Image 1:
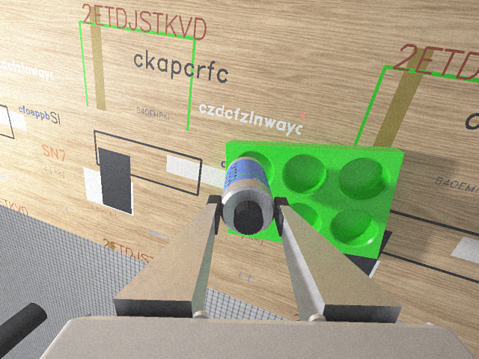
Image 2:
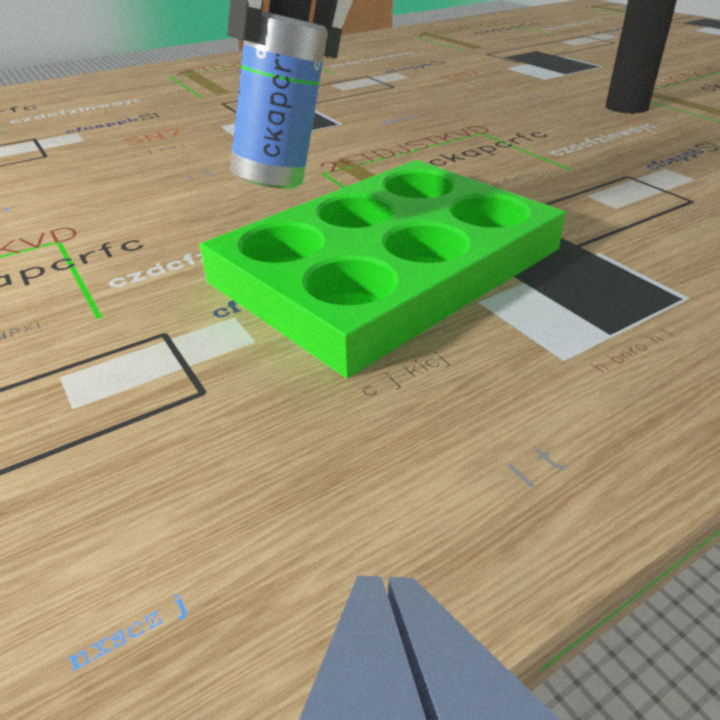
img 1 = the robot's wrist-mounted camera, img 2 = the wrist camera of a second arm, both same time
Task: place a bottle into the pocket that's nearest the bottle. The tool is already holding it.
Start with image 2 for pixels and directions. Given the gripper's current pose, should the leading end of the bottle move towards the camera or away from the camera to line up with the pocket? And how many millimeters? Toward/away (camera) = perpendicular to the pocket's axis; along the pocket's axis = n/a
Towards, 5.9 mm
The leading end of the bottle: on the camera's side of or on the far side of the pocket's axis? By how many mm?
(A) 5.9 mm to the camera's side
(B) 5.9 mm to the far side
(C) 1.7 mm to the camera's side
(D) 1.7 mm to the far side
B
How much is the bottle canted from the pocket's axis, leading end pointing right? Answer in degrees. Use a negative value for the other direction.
-14
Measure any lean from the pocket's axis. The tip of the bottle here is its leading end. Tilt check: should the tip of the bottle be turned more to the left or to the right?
right
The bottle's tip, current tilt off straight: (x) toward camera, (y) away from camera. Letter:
x
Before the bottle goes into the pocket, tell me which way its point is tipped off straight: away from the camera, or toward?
Toward
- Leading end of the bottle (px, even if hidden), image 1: (245, 174)
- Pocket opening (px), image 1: (253, 171)
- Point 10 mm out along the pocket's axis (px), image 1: (251, 173)
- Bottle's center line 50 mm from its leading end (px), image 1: (246, 196)
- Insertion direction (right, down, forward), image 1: [0.29, -0.33, 0.90]
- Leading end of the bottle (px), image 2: (266, 178)
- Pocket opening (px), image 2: (281, 241)
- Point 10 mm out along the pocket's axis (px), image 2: (279, 224)
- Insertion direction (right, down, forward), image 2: [0.02, 0.78, 0.63]
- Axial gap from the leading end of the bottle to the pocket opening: 33.9 mm
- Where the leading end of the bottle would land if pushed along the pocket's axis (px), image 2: (273, 236)
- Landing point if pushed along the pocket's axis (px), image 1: (253, 165)
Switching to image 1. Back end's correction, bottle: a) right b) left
b
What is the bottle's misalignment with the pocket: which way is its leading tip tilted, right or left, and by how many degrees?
Left, 17 degrees
